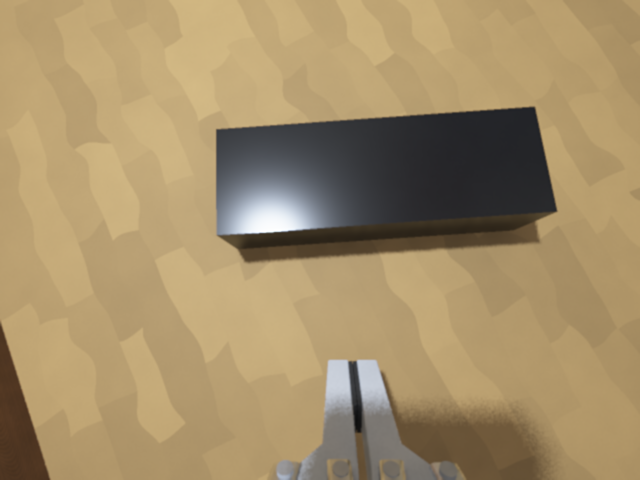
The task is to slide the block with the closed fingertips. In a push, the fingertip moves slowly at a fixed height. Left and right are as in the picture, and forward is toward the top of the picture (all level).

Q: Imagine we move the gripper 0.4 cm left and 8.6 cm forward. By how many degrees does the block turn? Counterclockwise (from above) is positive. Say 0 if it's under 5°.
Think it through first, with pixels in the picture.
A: The push goes from (352, 373) to (340, 178).
In the picture, it goes mostly up.
The center of mass is at (374, 183). Projected to the push's height, it's at (378, 173).
The push's line passes left of the center of mass.
Pushing up, left of the center of mass, turns it clockwise.
Answer: -18

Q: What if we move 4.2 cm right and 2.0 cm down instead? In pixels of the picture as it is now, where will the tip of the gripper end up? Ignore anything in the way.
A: (438, 365)

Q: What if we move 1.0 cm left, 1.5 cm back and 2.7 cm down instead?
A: (327, 395)
